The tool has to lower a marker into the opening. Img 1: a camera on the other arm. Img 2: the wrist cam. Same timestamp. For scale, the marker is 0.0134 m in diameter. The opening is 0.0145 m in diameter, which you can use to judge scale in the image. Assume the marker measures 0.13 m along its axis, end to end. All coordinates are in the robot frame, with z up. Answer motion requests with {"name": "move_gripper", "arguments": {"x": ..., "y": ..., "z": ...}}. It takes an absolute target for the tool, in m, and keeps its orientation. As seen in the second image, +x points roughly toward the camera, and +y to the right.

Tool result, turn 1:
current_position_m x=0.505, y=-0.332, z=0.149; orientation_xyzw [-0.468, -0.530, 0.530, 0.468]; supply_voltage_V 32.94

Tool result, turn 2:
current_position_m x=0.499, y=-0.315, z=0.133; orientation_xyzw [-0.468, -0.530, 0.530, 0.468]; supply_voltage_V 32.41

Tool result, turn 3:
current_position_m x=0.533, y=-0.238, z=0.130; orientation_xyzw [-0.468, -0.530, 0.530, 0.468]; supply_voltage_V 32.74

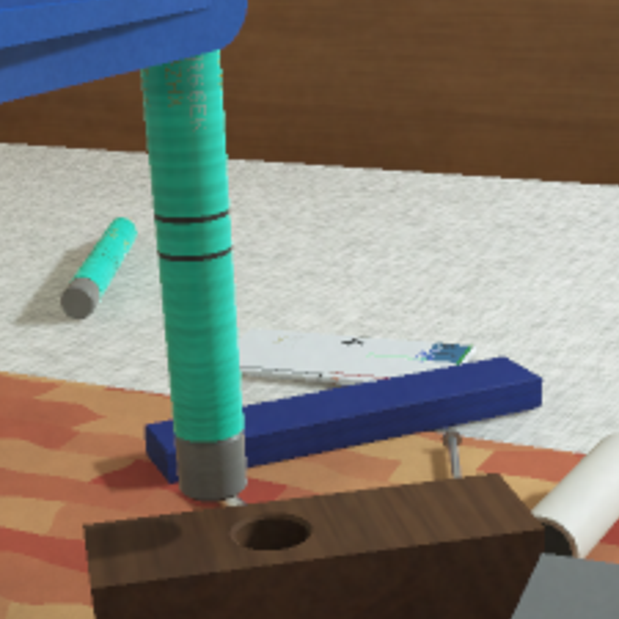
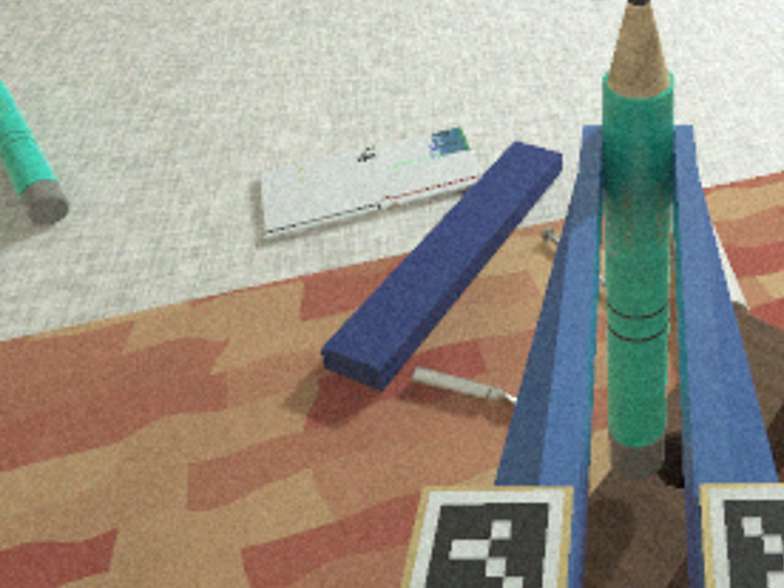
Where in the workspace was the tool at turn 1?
x=0.505, y=-0.332, z=0.149
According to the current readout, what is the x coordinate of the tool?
0.533
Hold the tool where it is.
{"name": "move_gripper", "arguments": {"x": 0.533, "y": -0.238, "z": 0.130}}
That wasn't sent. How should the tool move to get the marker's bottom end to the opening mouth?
{"name": "move_gripper", "arguments": {"x": 0.527, "y": -0.227, "z": 0.123}}
